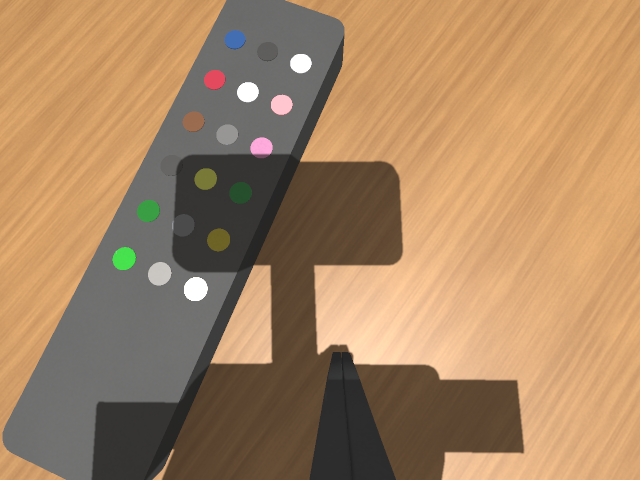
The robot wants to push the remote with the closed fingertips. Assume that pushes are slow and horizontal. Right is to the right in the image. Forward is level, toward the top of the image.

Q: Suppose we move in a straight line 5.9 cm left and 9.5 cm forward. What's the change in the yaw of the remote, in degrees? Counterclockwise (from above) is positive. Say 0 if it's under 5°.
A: 31

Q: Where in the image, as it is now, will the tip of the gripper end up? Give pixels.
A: [175, 89]

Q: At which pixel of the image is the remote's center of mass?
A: [198, 220]

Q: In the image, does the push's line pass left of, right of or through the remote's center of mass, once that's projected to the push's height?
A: Right of it
